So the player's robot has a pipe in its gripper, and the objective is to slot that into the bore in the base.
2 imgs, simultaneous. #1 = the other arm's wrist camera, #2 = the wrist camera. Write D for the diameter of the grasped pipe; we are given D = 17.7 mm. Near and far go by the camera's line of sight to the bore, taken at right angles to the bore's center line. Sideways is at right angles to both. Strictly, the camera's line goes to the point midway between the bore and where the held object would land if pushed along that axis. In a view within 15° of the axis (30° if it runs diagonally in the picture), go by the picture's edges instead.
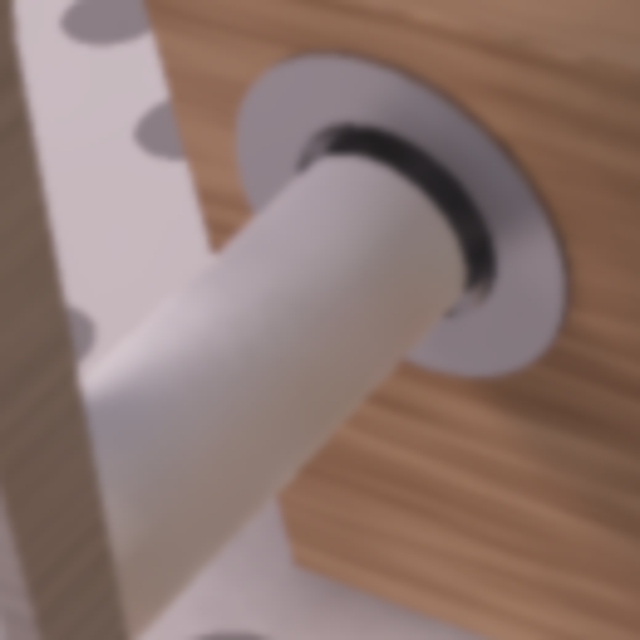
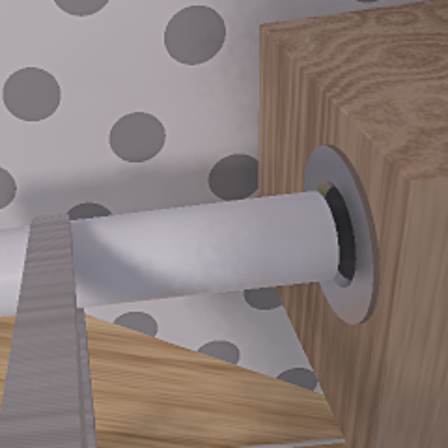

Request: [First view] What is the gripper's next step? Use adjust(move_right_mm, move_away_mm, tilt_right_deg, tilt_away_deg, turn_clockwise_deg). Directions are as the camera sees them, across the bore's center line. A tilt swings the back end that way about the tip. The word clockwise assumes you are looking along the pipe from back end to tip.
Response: adjust(0.0, 0.0, 0, 0, 0)
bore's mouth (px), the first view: (396, 222)
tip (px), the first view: (381, 237)
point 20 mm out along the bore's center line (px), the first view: (261, 357)
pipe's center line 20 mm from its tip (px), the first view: (243, 374)
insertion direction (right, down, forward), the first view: [0.46, -0.59, 0.66]
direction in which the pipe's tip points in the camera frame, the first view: [0.46, -0.59, 0.66]
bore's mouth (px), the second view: (333, 233)
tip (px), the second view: (321, 235)
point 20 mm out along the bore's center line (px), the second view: (231, 245)
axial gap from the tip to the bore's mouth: 2.4 mm
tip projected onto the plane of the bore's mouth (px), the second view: (333, 233)
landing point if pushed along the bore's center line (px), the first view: (396, 222)
